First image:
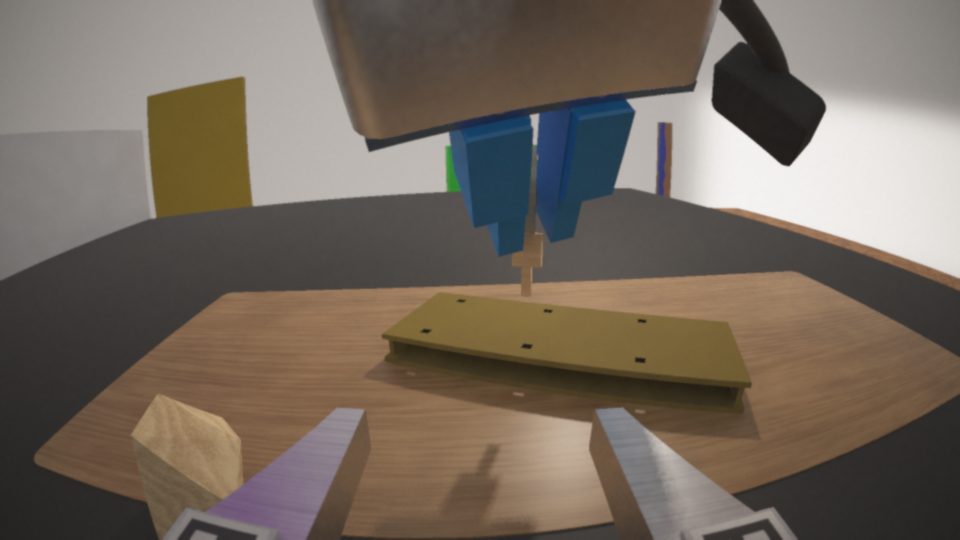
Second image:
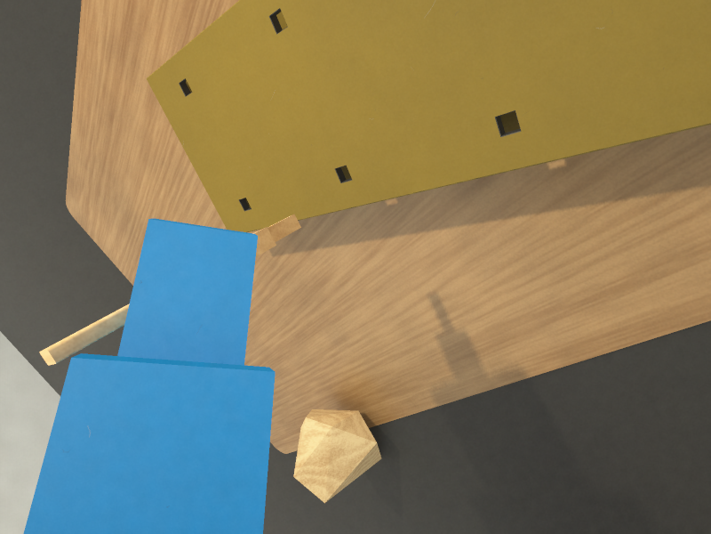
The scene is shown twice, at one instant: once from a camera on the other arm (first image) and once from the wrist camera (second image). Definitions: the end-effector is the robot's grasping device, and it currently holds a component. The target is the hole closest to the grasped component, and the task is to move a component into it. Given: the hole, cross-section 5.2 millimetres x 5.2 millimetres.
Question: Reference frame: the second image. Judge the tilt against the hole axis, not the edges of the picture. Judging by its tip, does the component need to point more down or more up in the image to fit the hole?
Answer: up
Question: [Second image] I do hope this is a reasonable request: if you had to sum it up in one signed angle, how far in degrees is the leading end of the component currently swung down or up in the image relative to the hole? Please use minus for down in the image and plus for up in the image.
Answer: -3.7°
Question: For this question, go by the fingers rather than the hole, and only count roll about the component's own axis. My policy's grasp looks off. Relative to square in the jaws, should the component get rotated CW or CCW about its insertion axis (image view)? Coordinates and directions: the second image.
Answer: CCW
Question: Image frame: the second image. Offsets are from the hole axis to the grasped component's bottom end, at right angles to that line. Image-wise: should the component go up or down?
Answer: Up
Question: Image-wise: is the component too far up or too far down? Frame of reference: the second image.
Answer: Too far down
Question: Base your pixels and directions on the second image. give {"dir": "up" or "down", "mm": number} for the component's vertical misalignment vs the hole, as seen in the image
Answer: {"dir": "down", "mm": 4}
